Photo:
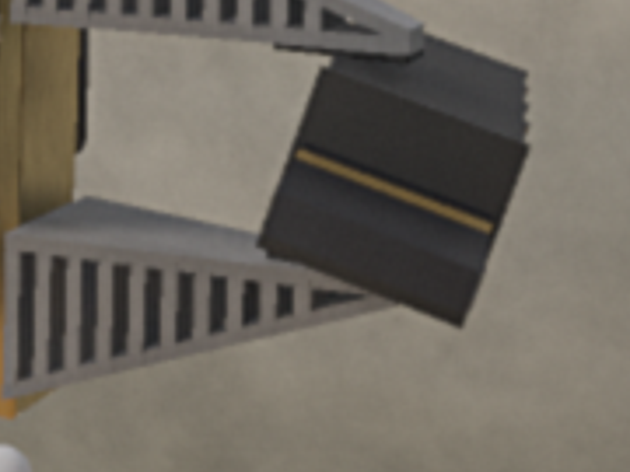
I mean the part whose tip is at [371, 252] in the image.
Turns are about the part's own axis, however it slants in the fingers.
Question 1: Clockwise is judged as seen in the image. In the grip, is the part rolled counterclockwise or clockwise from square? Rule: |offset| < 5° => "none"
clockwise

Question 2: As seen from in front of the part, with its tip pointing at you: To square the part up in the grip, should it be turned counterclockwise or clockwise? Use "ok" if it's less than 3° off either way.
counterclockwise

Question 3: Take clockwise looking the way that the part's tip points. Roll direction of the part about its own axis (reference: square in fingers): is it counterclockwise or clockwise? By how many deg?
counterclockwise, 17°

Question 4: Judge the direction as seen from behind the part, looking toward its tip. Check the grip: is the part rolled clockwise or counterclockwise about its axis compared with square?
counterclockwise
